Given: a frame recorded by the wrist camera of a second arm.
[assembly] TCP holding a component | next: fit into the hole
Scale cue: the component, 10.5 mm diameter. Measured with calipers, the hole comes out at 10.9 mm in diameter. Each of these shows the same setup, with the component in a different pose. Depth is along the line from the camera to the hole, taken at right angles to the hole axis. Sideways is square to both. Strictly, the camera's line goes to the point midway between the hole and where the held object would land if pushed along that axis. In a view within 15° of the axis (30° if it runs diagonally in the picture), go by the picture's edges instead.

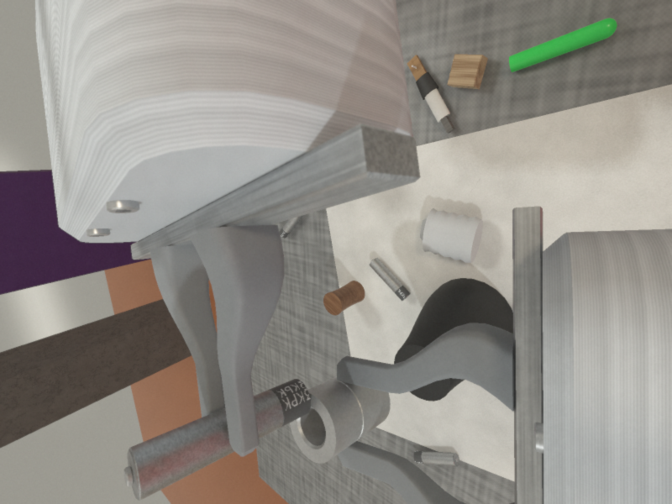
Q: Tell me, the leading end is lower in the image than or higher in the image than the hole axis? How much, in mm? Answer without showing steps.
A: Higher, 9.0 mm
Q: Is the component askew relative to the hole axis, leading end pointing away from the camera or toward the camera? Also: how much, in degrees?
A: Toward, 7°
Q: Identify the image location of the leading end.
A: (301, 395)
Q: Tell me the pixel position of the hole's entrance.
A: (310, 427)

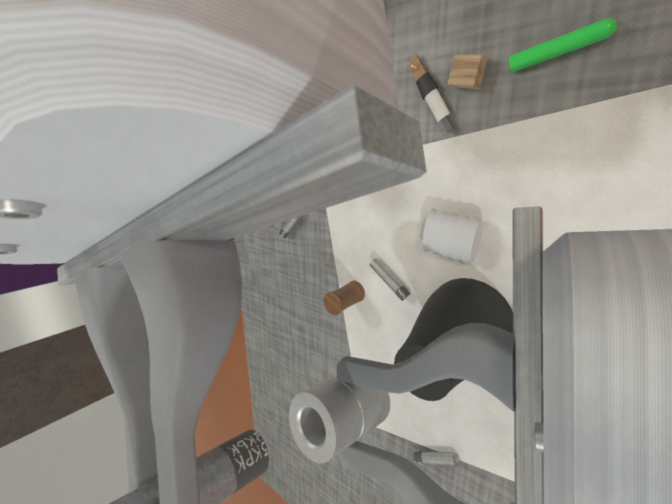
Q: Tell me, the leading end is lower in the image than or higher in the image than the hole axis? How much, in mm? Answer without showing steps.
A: Higher, 1.5 mm
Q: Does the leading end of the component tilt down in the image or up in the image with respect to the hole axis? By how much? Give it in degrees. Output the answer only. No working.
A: Up, 2°
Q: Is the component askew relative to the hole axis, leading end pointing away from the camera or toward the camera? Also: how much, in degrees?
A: Away, 4°
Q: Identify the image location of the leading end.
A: (256, 450)
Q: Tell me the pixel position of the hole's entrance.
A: (310, 427)

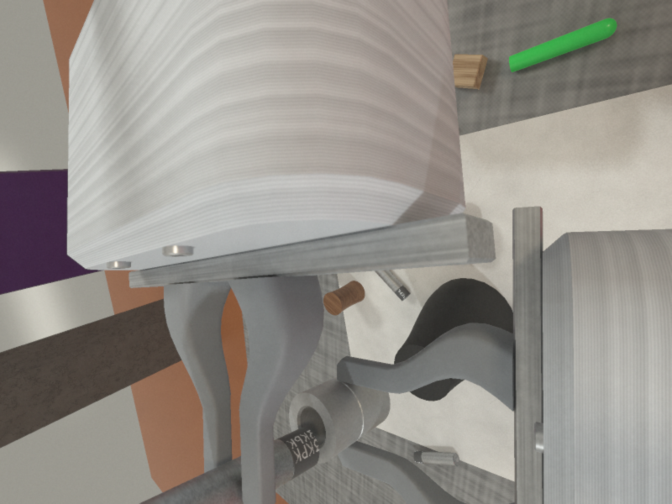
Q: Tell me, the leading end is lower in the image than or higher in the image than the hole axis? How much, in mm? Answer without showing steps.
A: Lower, 4.0 mm
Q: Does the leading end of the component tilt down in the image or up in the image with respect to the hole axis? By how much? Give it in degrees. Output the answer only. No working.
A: Down, 3°
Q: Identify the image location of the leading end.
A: (307, 446)
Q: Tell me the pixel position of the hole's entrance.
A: (310, 427)

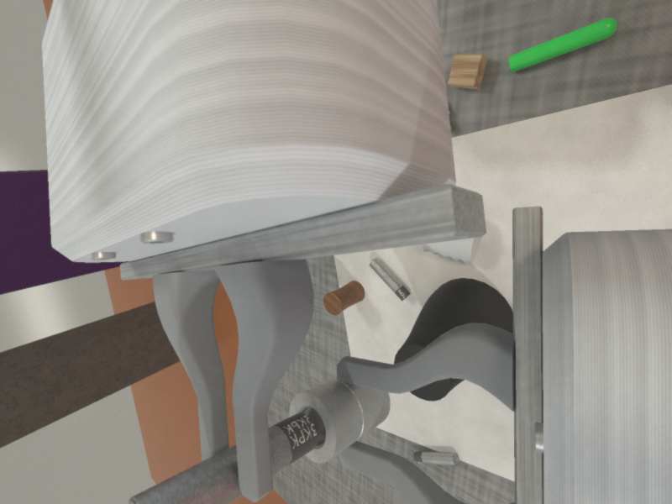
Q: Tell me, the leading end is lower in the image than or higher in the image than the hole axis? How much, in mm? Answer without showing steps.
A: Lower, 0.1 mm
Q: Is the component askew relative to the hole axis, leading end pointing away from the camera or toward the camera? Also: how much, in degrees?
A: 0°
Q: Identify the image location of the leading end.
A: (305, 430)
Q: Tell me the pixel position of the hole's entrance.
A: (310, 427)

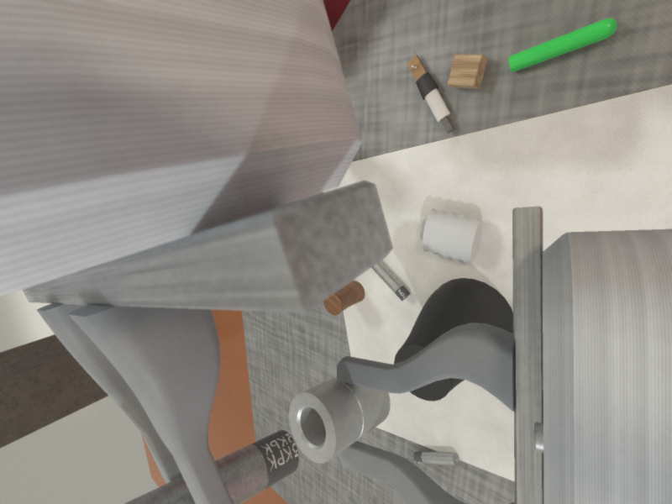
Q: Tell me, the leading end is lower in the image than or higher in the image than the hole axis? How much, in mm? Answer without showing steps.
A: Lower, 2.1 mm
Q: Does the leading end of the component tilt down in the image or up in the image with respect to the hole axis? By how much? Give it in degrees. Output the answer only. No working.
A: Down, 2°
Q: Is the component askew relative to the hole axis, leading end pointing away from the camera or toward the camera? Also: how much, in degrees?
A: Toward, 2°
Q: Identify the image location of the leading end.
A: (287, 450)
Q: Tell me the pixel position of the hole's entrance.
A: (310, 427)

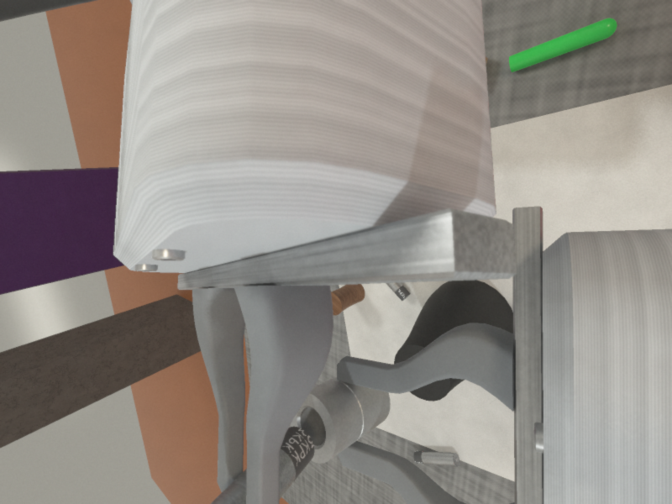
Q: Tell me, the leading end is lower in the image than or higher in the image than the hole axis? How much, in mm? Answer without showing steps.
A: Lower, 2.2 mm
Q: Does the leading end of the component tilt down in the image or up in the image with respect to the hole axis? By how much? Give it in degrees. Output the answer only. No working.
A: Up, 12°
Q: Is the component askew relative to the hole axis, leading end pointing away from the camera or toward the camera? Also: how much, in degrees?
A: Away, 9°
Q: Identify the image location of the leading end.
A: (299, 443)
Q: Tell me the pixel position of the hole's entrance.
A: (310, 427)

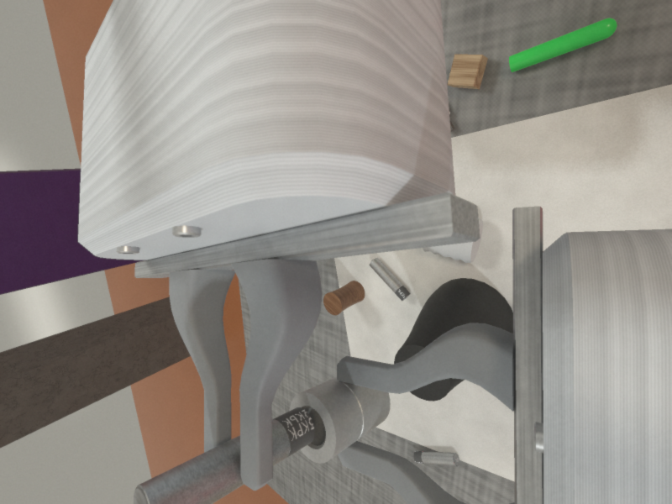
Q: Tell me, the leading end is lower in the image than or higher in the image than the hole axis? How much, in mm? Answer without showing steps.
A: Higher, 1.6 mm
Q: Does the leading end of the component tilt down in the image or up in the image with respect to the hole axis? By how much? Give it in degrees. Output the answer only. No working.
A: 0°
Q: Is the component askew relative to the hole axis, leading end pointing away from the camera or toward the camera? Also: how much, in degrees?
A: 0°
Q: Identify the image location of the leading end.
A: (303, 425)
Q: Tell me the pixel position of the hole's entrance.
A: (310, 427)
